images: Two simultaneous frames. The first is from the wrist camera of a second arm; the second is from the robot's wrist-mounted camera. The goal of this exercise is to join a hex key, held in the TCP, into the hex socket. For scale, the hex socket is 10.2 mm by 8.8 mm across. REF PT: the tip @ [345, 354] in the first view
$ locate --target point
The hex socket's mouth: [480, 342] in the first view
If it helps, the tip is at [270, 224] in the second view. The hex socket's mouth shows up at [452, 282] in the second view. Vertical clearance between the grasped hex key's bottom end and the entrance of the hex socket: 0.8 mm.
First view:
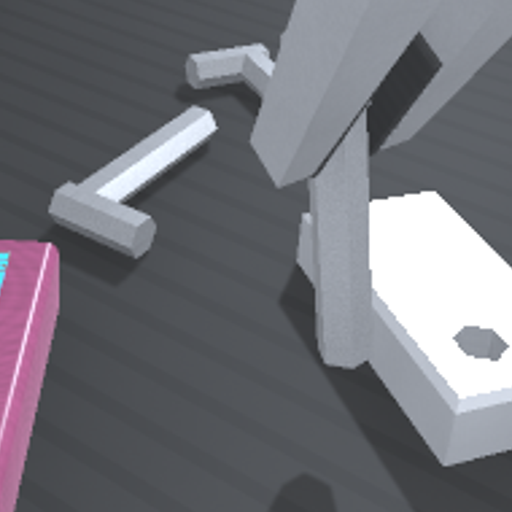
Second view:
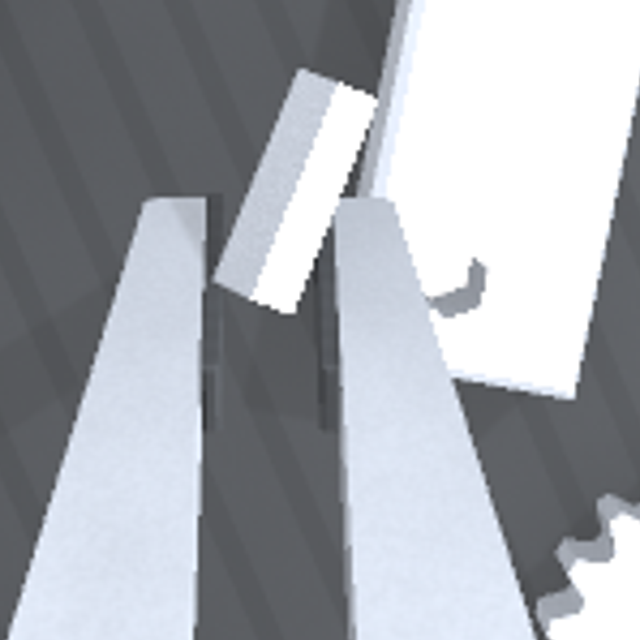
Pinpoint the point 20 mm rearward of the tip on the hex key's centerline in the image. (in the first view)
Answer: [341, 253]

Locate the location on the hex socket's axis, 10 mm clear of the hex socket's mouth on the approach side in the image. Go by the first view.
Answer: [491, 297]

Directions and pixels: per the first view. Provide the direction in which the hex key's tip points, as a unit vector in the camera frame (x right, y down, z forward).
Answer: [0.10, 0.91, 0.40]

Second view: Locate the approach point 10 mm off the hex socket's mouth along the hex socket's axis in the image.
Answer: [466, 301]

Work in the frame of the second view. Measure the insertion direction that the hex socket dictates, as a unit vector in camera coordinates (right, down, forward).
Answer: [-0.07, -0.02, 1.00]

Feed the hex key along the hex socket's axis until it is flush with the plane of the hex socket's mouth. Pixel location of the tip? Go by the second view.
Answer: [270, 222]

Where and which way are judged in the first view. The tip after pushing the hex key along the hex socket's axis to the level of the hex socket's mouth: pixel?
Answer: [345, 358]

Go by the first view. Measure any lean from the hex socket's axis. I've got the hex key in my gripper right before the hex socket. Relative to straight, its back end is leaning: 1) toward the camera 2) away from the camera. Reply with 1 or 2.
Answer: 2

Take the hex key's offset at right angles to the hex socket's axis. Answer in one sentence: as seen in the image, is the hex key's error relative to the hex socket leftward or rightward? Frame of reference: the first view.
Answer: Its error is leftward.

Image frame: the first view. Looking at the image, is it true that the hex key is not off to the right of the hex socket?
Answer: Yes

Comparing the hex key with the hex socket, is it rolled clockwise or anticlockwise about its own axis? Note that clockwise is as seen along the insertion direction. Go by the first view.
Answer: Clockwise

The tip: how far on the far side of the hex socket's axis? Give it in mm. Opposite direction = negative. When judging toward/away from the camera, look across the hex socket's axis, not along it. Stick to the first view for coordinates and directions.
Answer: -12.4

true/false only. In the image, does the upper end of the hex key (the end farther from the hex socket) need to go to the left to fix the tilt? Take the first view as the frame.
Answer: false

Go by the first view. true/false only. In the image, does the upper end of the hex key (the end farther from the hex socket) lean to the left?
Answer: true
